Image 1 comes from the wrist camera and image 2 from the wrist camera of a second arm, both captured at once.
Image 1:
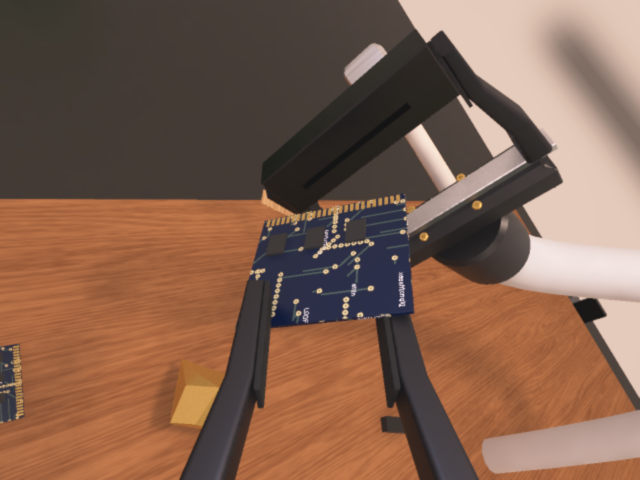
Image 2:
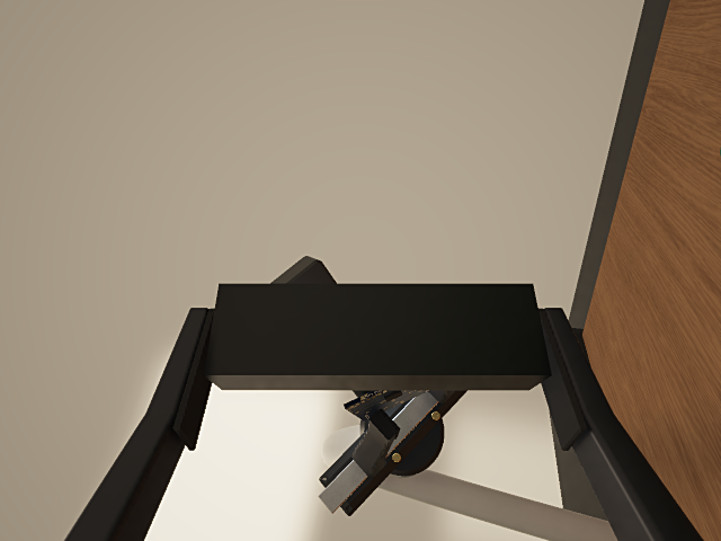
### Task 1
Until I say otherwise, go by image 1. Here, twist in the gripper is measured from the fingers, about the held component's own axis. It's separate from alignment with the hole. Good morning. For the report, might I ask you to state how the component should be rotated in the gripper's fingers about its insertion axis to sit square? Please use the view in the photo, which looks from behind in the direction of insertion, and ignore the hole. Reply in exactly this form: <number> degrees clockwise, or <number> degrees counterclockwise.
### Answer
21 degrees clockwise

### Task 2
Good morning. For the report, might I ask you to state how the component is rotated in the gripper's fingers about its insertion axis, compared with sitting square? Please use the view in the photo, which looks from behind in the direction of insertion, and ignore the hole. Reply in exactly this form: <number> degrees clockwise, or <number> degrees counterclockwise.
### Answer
21 degrees counterclockwise

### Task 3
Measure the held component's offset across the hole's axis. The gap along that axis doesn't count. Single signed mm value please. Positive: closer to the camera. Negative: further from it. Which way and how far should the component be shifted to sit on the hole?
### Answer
5.0

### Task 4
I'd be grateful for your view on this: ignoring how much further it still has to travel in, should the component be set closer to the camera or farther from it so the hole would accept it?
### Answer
closer

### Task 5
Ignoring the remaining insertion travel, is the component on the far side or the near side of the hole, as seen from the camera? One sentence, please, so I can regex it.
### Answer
It is on the far side.

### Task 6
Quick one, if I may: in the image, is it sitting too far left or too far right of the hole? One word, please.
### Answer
left

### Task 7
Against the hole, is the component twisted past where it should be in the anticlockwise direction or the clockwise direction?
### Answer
clockwise

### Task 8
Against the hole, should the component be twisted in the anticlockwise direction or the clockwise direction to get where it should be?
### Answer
anticlockwise

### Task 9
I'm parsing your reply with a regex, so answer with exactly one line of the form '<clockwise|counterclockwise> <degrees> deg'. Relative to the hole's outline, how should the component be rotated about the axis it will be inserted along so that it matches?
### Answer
counterclockwise 23 deg

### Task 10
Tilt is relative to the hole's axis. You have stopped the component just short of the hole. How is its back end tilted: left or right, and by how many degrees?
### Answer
Left, 9°

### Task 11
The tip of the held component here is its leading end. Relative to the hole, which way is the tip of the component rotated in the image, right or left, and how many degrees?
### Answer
Right, 9 degrees

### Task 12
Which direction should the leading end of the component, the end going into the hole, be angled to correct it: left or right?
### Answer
left
